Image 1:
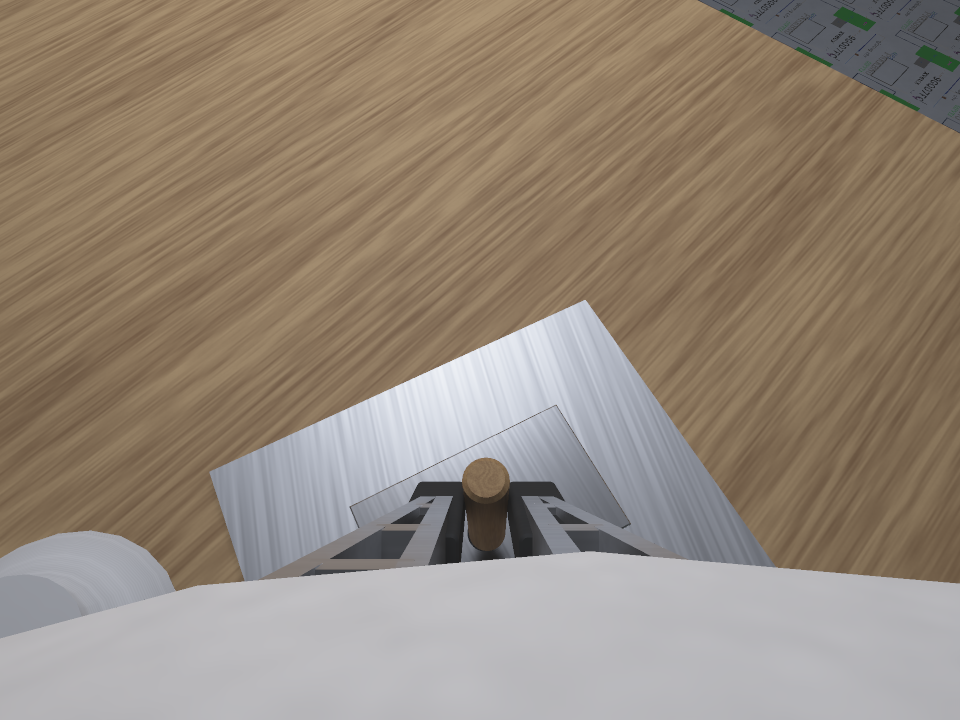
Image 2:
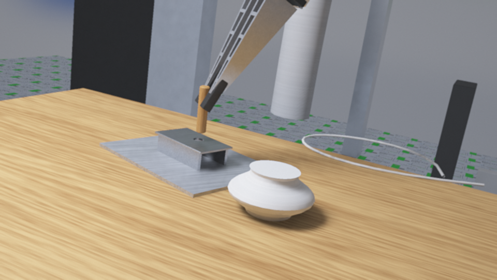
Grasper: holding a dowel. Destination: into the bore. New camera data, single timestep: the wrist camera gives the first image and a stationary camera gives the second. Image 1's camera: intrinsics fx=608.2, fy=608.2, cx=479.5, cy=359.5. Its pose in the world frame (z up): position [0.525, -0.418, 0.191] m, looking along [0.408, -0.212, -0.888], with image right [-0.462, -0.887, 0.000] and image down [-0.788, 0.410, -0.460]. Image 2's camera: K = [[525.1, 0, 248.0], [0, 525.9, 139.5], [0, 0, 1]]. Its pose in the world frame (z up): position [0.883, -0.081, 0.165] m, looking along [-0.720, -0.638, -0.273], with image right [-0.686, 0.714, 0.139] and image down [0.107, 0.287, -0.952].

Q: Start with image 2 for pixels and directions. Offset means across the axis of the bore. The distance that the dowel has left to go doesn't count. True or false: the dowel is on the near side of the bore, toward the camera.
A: False
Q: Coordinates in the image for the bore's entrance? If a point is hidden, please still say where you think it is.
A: x=198, y=139
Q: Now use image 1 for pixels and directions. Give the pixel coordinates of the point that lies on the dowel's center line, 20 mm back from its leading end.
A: x=486, y=512
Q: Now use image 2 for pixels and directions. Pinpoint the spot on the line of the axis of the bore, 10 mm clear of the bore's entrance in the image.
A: x=199, y=129
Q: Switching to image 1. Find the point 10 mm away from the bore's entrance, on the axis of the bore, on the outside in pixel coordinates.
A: x=485, y=524
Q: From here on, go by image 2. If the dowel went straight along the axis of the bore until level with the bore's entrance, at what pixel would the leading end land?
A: x=200, y=139
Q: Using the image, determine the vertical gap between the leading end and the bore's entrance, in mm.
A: 7.2
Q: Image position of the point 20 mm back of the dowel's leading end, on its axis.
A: x=202, y=111
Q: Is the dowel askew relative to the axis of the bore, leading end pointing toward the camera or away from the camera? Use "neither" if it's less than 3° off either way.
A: neither
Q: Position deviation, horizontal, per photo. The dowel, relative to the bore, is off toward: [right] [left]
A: Right
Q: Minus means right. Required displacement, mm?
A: 1.4 mm
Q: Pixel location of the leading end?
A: x=200, y=132
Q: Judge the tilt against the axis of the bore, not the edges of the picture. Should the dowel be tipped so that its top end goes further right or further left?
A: right
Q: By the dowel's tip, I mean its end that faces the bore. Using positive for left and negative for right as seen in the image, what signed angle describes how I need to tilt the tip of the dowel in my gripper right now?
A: 2°
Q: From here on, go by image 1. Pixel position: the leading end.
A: x=487, y=533
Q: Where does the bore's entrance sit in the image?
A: x=485, y=532
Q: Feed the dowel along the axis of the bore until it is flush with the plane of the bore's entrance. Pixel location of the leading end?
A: x=486, y=538
